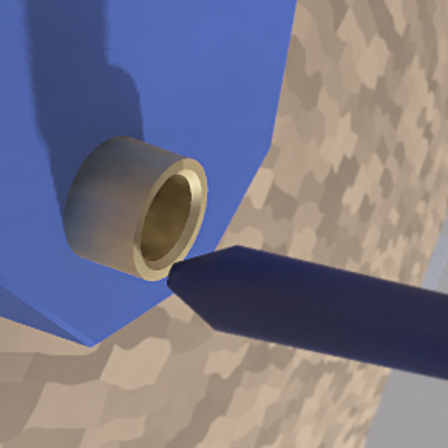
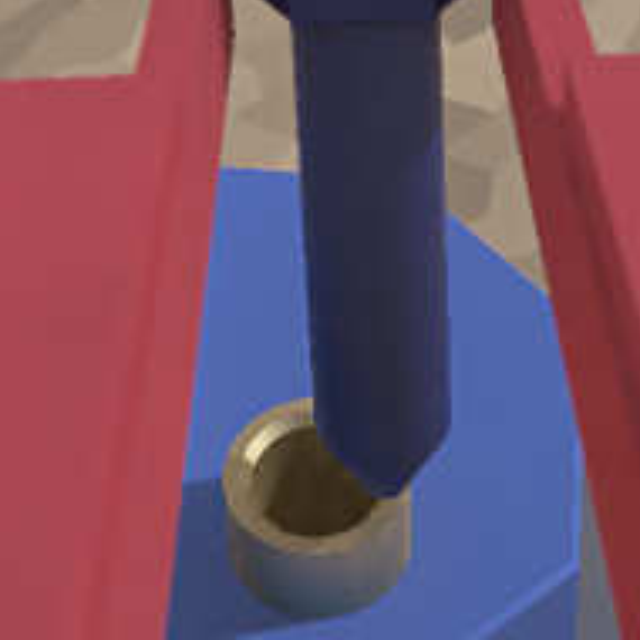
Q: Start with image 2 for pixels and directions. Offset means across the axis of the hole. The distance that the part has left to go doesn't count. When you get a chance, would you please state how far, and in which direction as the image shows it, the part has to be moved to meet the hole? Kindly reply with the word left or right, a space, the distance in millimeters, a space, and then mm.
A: left 8.2 mm
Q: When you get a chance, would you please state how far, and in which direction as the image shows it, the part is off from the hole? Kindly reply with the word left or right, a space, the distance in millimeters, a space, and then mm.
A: right 8.2 mm
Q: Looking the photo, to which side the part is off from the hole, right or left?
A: Right
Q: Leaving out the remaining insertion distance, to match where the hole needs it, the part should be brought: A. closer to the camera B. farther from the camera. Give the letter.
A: B
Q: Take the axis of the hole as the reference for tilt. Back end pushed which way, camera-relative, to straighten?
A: Toward the camera.
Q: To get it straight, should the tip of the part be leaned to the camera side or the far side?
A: Lean it 10° to the far side.
